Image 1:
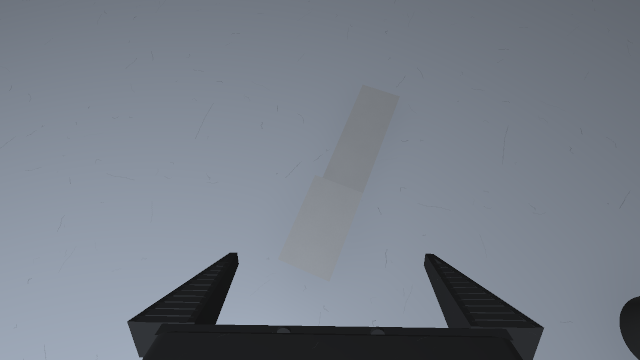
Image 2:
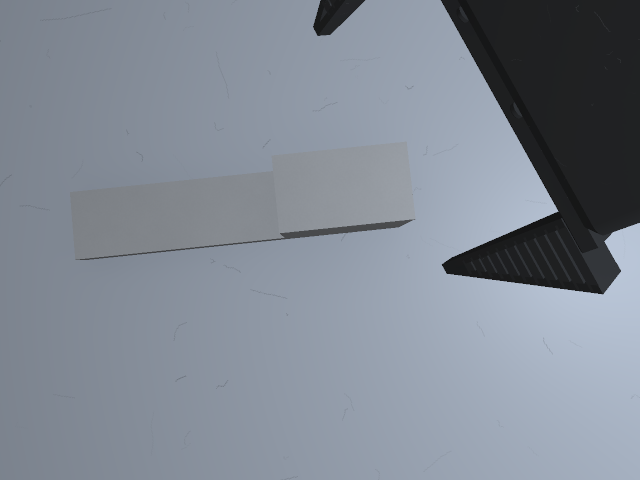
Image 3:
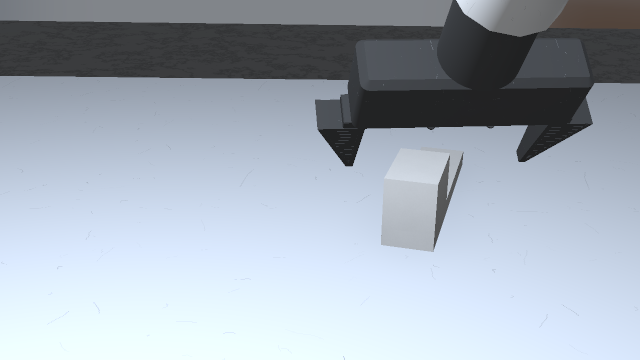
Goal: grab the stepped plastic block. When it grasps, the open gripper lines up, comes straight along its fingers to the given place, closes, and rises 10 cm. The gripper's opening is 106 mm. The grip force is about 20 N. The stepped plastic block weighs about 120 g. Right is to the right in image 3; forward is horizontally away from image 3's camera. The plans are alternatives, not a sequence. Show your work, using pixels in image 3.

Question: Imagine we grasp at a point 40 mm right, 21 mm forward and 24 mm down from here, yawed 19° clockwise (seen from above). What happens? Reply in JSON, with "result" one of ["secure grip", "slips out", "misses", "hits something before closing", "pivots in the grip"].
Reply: Open fingertips: [409, 175] and [572, 190]
Their height above the table: 35 mm
Way in: a finger hits the stepped plastic block at [407, 166].
Answer: {"result": "hits something before closing"}

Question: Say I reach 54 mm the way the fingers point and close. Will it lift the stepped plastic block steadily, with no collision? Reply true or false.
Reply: Open fingertips: [342, 200] and [494, 195]
Their height above the table: 18 mm
Way in: clear.
The fingers overlap it by 41 mm from their tips.
Width at the pads: 48 mm
Once gripped, the pads press on it head-on.
Weight: about 120 g
Center of mass: [421, 191]
The pads can hold that.
Answer: true

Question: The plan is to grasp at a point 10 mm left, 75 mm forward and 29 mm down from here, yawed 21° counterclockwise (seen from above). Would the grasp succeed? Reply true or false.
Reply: Open fingertips: [341, 171] and [465, 150]
Their height above the table: 30 mm
Way in: clear.
The fingers overlap it by 25 mm from their tips.
They meet a corner or a slope.
That's too steep for friction to hold.
Answer: false

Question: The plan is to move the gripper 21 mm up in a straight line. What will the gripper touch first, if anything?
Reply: Path of the gripper's tip: [435, 158] to [437, 126]
Height above the table: 59 mm to 80 mm
Nothing is in the way.
Answer: Nothing

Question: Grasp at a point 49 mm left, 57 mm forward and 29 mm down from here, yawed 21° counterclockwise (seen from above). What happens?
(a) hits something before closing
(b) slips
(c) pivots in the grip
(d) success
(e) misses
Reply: Open fingertips: [284, 180] and [415, 157]
Their height above the table: 30 mm
Way in: clear.
The fingers overlap it by 25 mm from their tips.
They meet a corner or a slope.
That's too steep for friction to hold.
Answer: b

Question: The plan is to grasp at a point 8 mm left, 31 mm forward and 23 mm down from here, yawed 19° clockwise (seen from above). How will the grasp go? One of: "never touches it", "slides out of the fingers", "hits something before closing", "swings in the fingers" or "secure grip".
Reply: Open fingertips: [338, 166] and [495, 181]
Their height above the table: 36 mm
Way in: clear.
The fingers overlap it by 17 mm from their tips.
Width at the pads: 34 mm
Once gripped, the pads press on it about 5° from head-on.
Weight: about 120 g
Center of mass: [421, 191]
The pads can hold that.
Answer: secure grip

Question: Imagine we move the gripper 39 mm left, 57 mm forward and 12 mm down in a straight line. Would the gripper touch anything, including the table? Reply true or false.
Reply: Path of the gripper's tip: [435, 158] to [367, 144]
Height above the table: 59 mm to 47 mm
Nothing is in the way.
Answer: false

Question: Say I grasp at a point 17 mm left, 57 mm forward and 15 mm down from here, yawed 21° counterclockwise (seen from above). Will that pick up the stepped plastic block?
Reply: Open fingertips: [331, 161] and [461, 139]
Their height above the table: 44 mm
Way in: clear.
The fingers overlap it by 7 mm from their tips.
They meet a corner or a slope.
That's too steep for friction to hold.
Answer: No
